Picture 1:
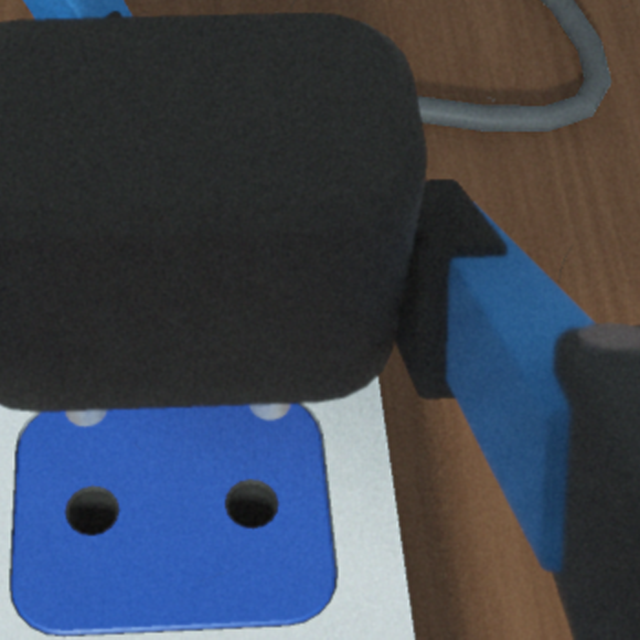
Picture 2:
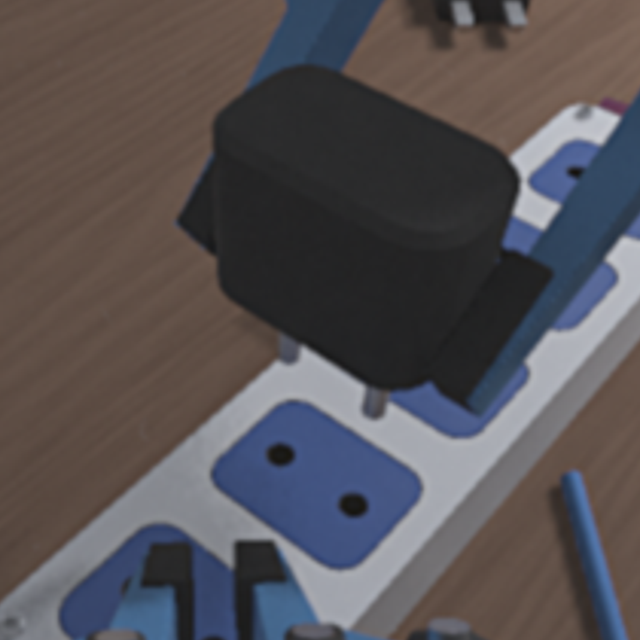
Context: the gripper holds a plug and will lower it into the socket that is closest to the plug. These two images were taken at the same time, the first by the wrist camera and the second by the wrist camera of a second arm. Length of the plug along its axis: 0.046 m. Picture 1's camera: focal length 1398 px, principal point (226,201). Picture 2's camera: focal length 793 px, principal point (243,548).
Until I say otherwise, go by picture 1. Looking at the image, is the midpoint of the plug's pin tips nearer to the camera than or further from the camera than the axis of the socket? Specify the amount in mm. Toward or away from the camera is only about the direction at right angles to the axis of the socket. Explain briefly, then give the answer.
Picture 1: bottom at (178,407), socket at (172,507)
Picture 2: bottom at (329,384), socket at (316,479)
Let g be the gap along the axis, d the offset away from picture 1's camera, and s the offset to the right in picture 1
s ≈ 1.0 mm
In picture 1 it looks 10.1 mm out along the axis: 0.44 g + 0.9 d - 0.01 s = 10.1
In picture 2 it looks 16.9 mm out along the axis: 0.58 g - 0.69 d + 0.42 s = 16.9
Solving: g = 26.4 mm, d = -1.7 mm
=> 1.7 mm nearer
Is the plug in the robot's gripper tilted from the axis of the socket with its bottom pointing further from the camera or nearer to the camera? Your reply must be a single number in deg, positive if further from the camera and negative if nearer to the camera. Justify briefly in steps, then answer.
If it were straight, the plug would be seen about 30° from end-on
It's seen about 31° from end-on
Its back end leans 31 - 30 = 1° further from the camera, so its bottom points nearer to the camera
=> -1
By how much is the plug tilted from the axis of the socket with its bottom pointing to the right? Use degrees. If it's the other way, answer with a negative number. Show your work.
Bottom at (178,407)
30 mm back along its center line: (173,229)
If it were straight, that would be at (173,232)
The difference has a component of 0.1 px to the left
At about 11.48 px/mm, that's 0.1 / 11.48 = 0.0 mm
Its back end leans asin(0.0 / 30) = 0° that way
=> 0
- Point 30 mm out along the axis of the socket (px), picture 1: (166,374)
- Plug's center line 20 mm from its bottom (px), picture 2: (342,297)
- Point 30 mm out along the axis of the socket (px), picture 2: (331,377)
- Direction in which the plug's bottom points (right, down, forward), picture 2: [0.00, 0.50, 0.87]
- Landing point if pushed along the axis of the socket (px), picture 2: (317,471)
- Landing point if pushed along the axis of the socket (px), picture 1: (181,519)
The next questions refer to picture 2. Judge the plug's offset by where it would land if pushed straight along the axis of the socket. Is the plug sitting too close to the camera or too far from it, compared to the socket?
Too far
